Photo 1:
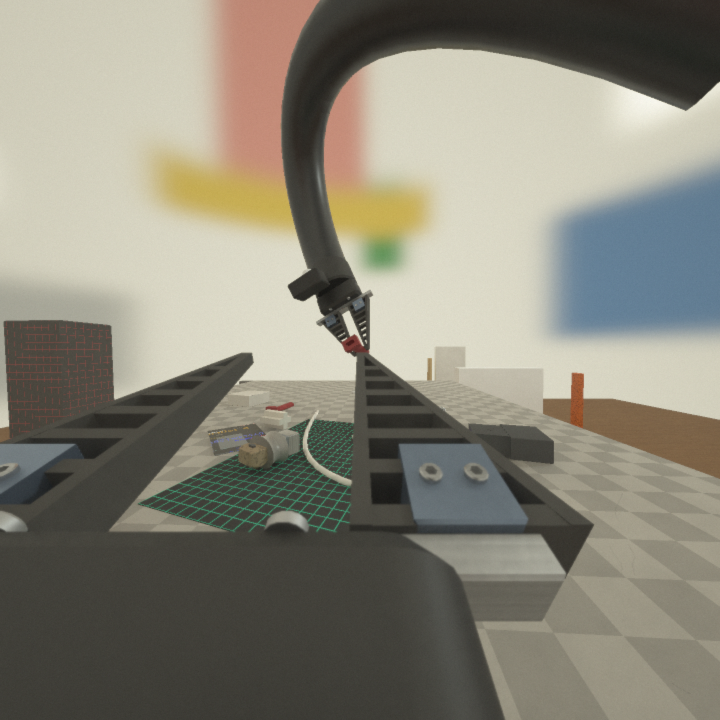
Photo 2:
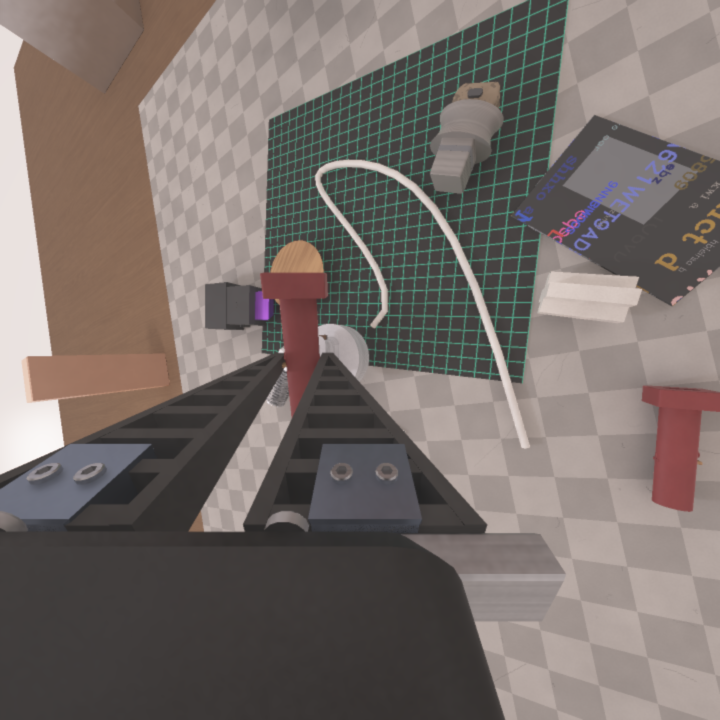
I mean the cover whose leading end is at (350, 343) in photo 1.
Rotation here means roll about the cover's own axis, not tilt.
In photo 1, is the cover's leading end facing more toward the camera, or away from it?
Toward
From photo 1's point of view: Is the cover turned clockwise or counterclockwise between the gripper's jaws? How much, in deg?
Counterclockwise, 3 degrees
